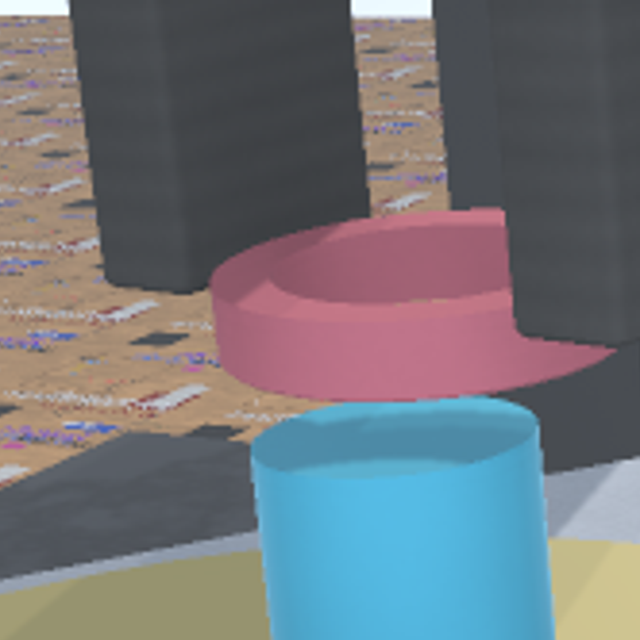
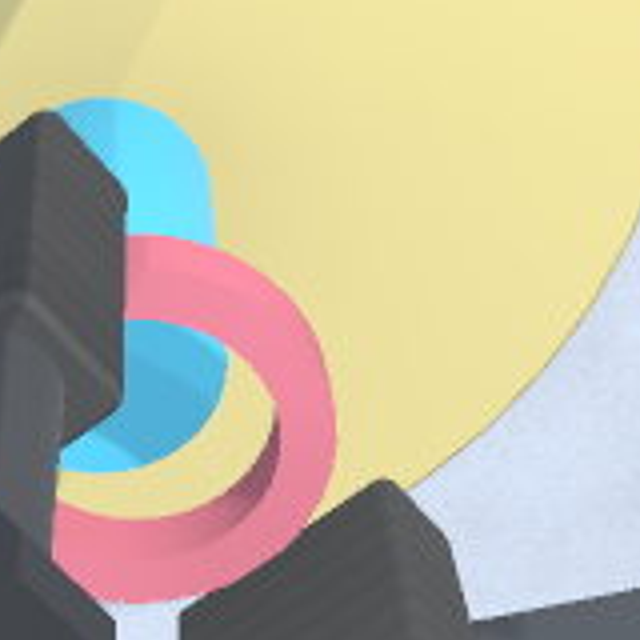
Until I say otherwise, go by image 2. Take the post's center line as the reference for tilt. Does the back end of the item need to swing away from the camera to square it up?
No

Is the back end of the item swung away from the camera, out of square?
Yes

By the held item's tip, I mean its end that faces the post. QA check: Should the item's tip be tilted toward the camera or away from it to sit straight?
The tip should be tilted 1.7° away from the camera.

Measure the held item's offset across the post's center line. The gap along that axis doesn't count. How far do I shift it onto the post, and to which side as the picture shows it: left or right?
3 mm to the left
